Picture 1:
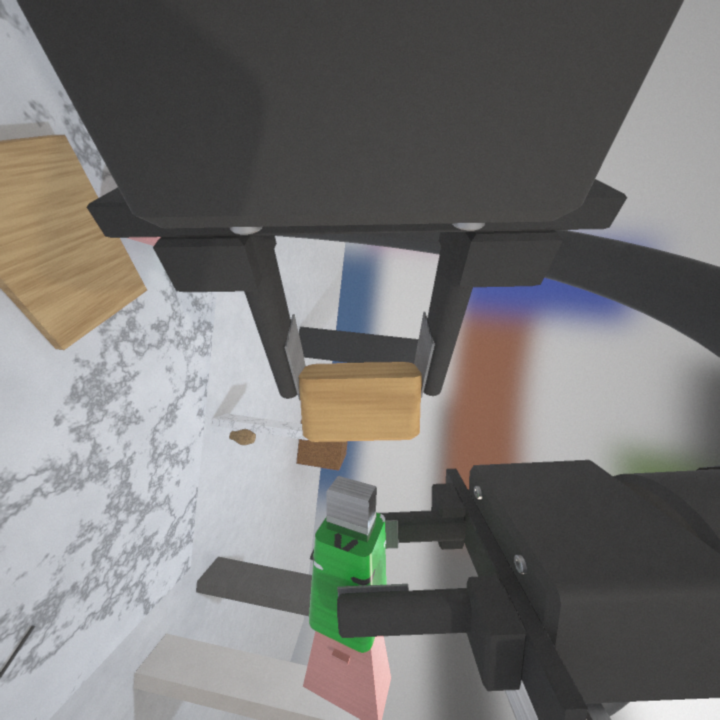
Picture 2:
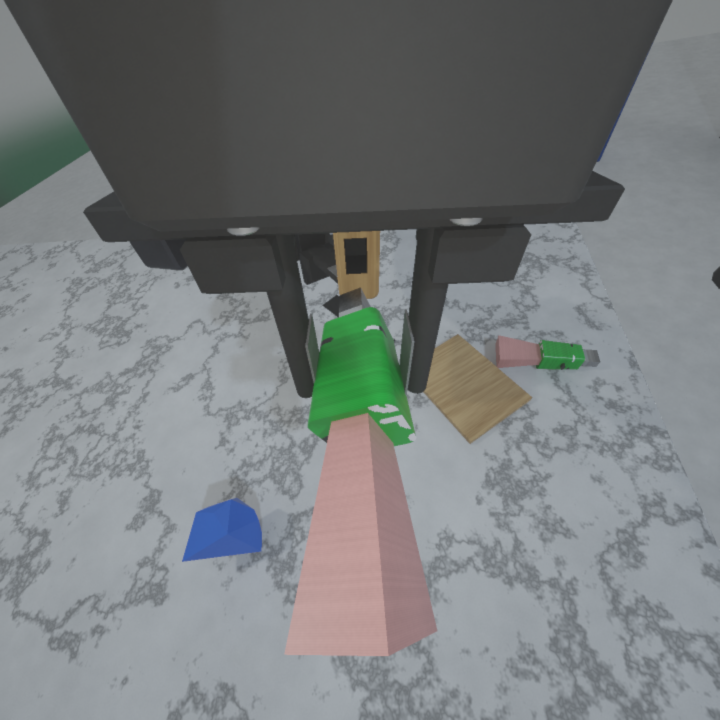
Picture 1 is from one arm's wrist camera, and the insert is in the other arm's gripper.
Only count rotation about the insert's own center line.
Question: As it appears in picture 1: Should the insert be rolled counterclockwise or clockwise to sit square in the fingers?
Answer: counterclockwise

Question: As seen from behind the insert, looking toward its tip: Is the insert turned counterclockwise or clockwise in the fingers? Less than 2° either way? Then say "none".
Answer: counterclockwise

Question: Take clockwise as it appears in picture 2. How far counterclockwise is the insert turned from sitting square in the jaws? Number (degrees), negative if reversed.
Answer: +21

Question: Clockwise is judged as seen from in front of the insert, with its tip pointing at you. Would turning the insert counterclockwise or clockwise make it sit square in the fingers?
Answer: counterclockwise
